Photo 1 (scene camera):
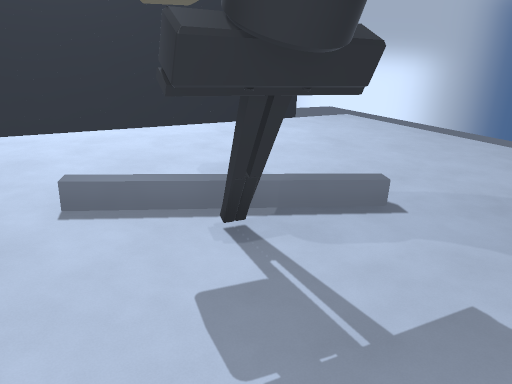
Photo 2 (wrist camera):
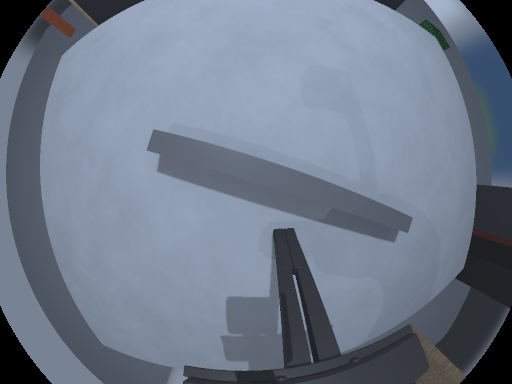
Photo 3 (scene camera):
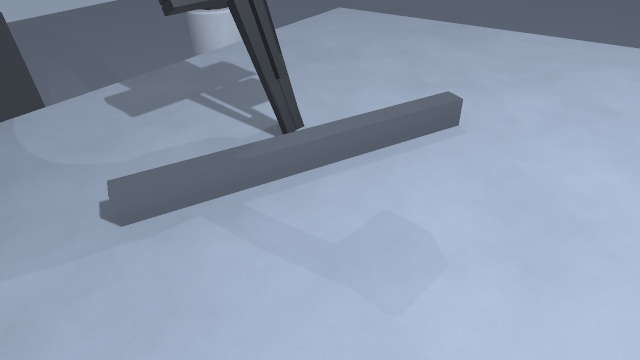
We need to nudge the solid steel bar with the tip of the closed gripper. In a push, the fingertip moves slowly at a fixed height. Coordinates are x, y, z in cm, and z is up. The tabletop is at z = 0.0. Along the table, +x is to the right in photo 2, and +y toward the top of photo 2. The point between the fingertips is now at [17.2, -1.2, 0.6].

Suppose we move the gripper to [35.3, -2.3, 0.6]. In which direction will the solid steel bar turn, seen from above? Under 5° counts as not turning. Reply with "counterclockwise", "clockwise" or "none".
none

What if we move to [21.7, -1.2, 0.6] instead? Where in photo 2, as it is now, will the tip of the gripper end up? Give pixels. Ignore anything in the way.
[332, 229]

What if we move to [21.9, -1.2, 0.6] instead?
[334, 229]
